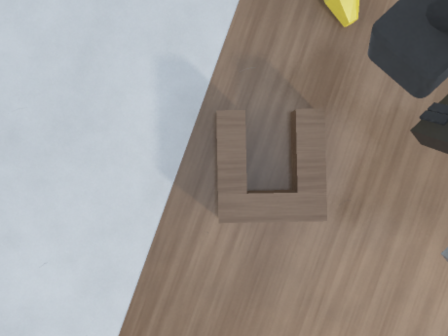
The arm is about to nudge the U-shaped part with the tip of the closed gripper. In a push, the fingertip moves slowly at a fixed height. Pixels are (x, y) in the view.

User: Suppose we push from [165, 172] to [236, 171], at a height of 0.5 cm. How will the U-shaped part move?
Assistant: It slides along with almost no turn.
